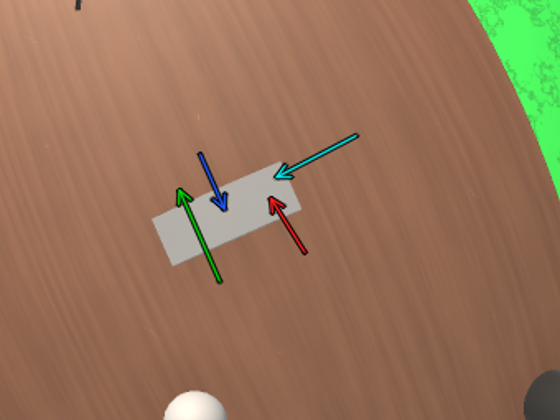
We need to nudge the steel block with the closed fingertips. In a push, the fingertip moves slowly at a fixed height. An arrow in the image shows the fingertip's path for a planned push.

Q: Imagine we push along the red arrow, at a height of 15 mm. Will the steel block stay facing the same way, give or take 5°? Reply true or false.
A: false
